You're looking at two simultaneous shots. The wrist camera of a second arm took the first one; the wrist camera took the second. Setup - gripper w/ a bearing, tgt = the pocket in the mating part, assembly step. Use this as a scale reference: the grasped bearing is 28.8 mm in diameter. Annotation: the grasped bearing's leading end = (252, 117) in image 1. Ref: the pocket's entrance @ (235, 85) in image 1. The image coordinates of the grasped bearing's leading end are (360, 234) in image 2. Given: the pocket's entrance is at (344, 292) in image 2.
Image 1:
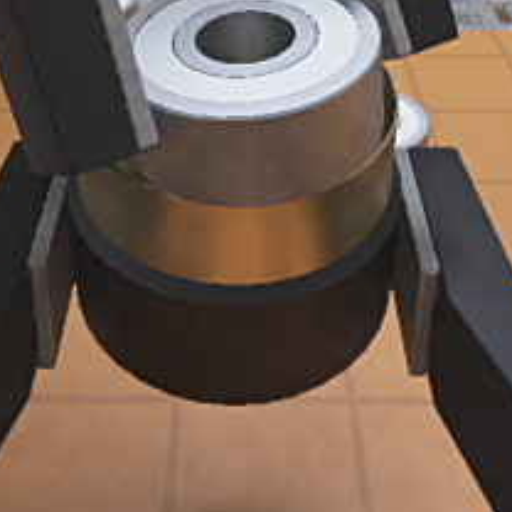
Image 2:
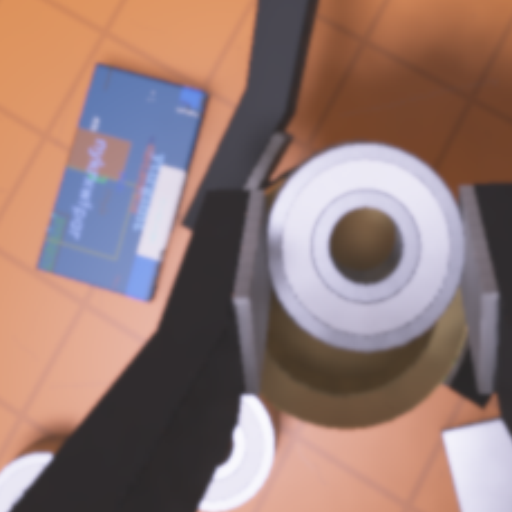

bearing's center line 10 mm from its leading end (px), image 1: (245, 40)
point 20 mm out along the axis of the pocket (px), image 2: (340, 314)
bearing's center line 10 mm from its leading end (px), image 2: (365, 244)
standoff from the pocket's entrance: 2.4 mm
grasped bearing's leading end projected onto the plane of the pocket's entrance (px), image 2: (360, 232)
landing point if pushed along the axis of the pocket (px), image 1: (252, 134)
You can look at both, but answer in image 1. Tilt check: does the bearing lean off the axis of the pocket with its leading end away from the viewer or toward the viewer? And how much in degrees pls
toward, 2°
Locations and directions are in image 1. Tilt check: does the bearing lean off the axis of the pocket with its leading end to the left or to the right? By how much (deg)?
right, 6°
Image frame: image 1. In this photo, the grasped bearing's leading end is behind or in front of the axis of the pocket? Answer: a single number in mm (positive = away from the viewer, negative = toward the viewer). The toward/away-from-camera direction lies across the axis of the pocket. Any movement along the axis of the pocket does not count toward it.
-9.0
